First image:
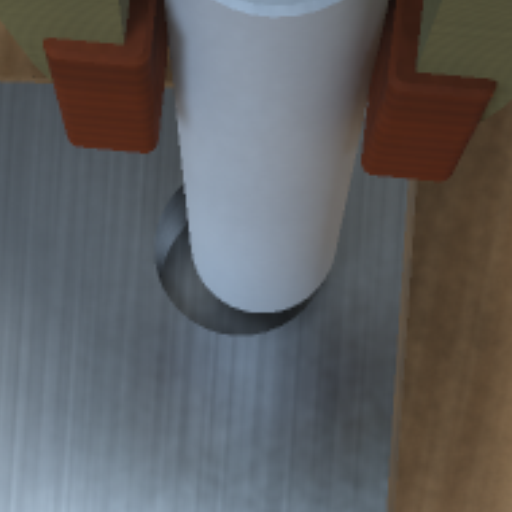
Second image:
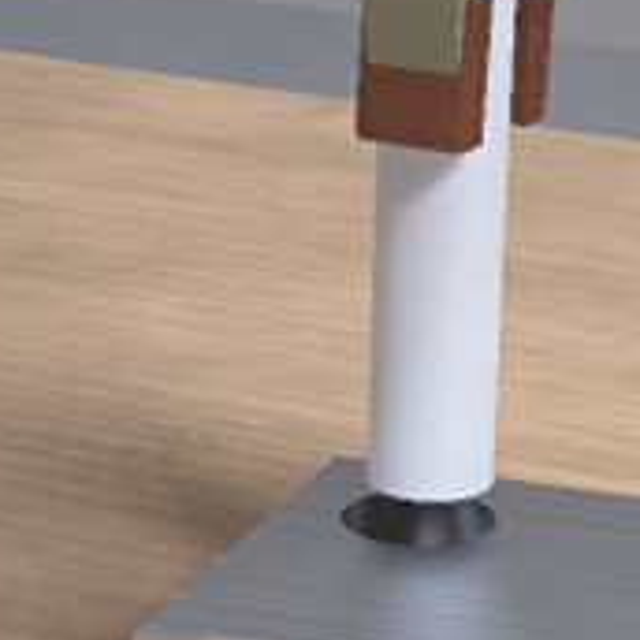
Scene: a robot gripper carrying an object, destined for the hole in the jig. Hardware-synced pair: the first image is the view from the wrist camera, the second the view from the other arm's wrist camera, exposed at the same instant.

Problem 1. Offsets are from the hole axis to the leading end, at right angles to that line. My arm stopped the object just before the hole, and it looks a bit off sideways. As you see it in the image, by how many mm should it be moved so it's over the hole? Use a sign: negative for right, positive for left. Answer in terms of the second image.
+1.3 mm

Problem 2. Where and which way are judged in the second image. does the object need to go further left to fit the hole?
yes

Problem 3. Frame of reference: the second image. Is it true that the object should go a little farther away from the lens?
No

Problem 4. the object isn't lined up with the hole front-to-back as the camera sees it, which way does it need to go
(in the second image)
forward, toward the camera
